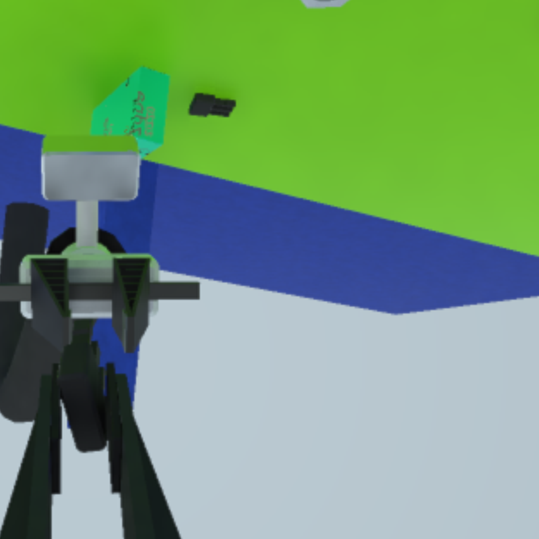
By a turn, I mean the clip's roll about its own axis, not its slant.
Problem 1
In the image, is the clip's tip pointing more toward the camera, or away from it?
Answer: away
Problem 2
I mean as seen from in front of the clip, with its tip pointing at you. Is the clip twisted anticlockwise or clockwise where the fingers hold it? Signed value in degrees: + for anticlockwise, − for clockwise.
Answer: -13
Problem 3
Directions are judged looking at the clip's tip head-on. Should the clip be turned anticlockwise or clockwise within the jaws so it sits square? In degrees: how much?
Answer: anticlockwise, 13°
